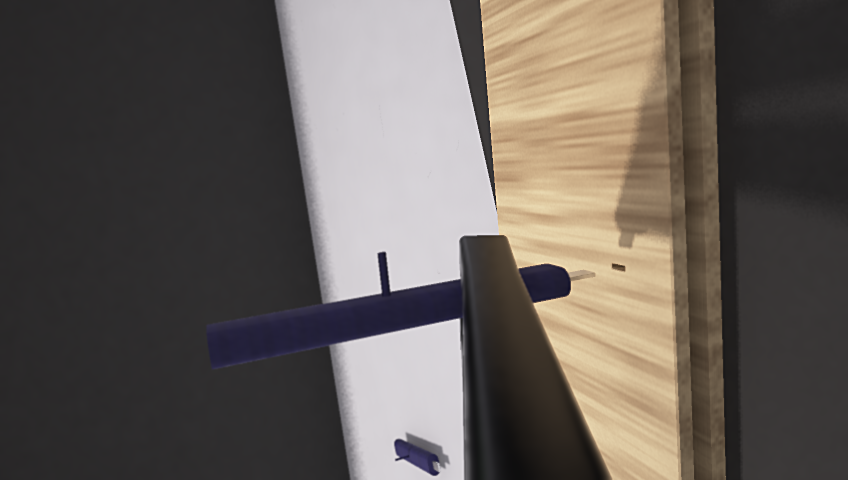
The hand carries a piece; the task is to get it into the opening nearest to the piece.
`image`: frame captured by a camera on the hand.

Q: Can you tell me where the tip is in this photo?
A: [589, 273]
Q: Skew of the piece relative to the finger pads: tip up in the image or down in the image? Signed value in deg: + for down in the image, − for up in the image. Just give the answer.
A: 2
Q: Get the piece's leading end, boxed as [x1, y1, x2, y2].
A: [583, 269, 595, 276]
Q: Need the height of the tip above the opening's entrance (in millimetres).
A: 8 mm
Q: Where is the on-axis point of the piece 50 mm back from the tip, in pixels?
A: [380, 313]
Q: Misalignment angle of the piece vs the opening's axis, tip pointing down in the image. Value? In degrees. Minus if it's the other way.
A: 0
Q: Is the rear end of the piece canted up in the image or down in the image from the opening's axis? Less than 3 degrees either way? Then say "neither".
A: neither
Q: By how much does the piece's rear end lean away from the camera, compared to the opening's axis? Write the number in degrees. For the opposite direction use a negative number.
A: 0
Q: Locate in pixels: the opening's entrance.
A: [618, 267]
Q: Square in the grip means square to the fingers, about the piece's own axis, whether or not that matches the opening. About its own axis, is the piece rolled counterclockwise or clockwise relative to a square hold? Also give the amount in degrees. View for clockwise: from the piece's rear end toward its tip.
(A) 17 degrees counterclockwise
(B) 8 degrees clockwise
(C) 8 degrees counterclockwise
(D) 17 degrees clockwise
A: A
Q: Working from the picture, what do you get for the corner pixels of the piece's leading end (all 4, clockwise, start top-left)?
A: [583, 269], [595, 272], [595, 276], [583, 273]
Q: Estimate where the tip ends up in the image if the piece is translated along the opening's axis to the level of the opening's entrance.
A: [618, 267]
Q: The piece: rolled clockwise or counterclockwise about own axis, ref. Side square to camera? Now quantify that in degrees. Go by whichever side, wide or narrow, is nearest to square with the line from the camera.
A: Clockwise, 15 degrees
